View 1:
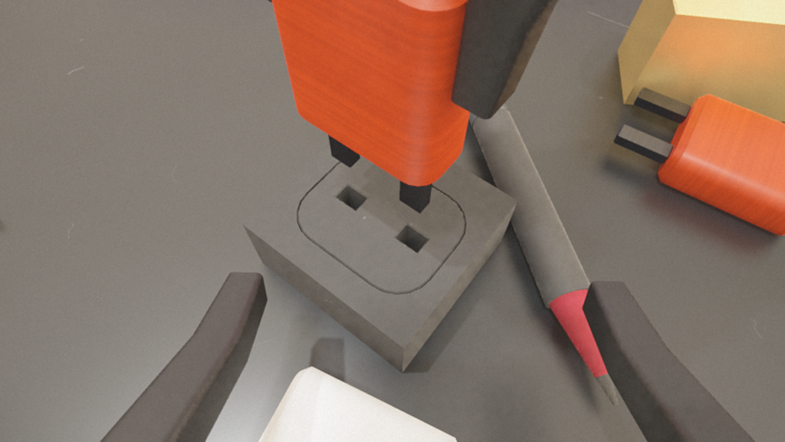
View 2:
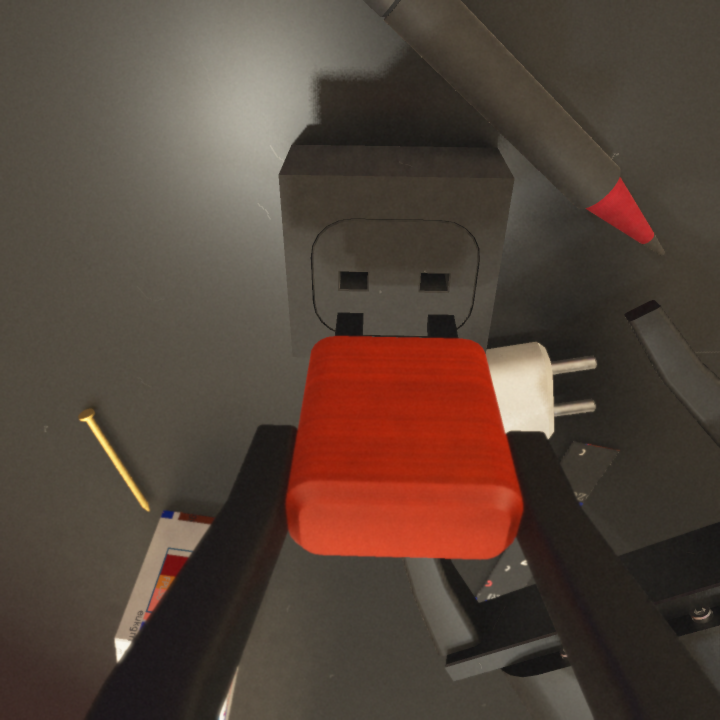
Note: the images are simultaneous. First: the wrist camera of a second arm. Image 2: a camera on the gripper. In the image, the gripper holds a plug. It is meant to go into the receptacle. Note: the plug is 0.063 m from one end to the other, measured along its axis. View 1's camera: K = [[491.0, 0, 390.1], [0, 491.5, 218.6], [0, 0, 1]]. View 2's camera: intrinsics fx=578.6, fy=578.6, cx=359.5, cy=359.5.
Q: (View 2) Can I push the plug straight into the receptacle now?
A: Yes. It's lined up and straight, so slide it straight in.
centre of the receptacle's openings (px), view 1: [381, 217]
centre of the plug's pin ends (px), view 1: [379, 179]
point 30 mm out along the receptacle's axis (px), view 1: [379, 150]
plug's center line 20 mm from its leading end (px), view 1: [377, 126]
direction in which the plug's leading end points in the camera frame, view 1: [0.00, 0.51, 0.86]
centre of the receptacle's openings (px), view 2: [393, 282]
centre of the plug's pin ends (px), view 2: [395, 319]
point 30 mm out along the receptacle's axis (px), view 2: [396, 344]
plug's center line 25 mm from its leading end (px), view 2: [397, 382]
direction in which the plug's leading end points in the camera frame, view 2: [0.03, -0.59, 0.81]
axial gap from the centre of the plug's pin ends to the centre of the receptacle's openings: 19 mm
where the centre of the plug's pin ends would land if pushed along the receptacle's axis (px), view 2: [393, 282]
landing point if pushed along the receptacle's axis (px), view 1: [380, 217]
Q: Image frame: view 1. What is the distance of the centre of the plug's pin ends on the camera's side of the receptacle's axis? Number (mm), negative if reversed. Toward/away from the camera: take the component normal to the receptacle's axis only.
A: 0
